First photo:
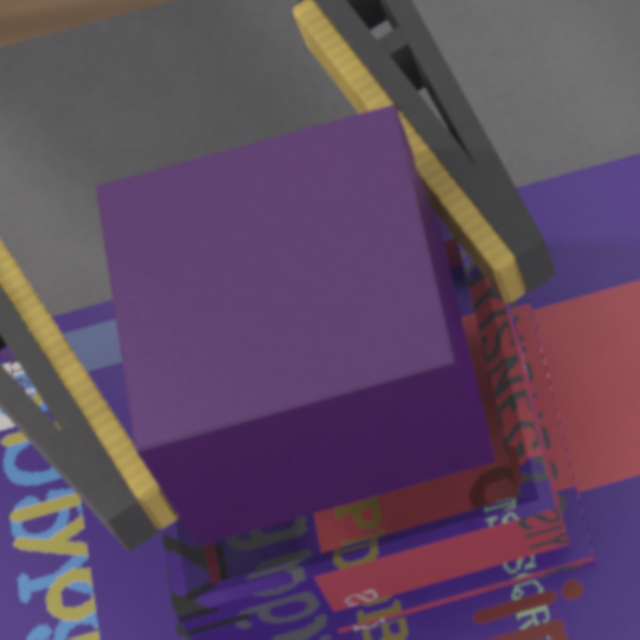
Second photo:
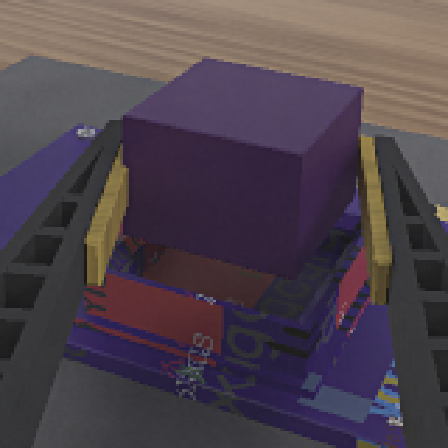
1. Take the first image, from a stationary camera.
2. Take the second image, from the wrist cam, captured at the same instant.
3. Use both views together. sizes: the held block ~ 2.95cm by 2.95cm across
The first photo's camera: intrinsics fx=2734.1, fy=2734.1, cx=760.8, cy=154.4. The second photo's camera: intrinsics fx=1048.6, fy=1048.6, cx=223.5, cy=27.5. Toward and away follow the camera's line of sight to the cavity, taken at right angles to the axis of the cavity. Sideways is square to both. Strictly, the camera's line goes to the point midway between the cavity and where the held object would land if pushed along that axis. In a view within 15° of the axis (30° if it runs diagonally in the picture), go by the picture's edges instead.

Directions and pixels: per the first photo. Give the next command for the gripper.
It's lined up and straight, so push it straight in.
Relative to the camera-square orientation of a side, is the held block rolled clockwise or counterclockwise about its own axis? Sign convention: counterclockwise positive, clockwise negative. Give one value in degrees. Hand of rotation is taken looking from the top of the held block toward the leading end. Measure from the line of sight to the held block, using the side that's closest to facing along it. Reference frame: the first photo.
-13
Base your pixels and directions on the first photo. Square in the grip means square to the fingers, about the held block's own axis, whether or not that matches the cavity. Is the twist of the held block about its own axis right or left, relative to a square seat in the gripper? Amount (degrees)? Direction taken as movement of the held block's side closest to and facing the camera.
20° left
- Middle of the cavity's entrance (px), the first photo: (333, 396)
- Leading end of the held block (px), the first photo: (322, 375)
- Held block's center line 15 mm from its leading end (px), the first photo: (284, 302)
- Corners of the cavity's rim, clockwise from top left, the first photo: (161, 309), (453, 227), (514, 487), (204, 575)
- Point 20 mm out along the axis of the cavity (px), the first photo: (284, 298)
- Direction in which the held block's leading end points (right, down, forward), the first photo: [0.10, 0.53, 0.84]
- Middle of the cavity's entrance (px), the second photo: (241, 240)
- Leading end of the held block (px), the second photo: (242, 216)
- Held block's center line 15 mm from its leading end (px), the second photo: (246, 134)
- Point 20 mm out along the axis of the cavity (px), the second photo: (246, 131)
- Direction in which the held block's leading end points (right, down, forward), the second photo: [-0.04, 0.95, 0.32]
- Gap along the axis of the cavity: 4.6 mm
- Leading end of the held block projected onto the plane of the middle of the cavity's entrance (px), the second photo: (241, 240)
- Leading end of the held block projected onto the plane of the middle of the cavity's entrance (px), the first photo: (332, 396)
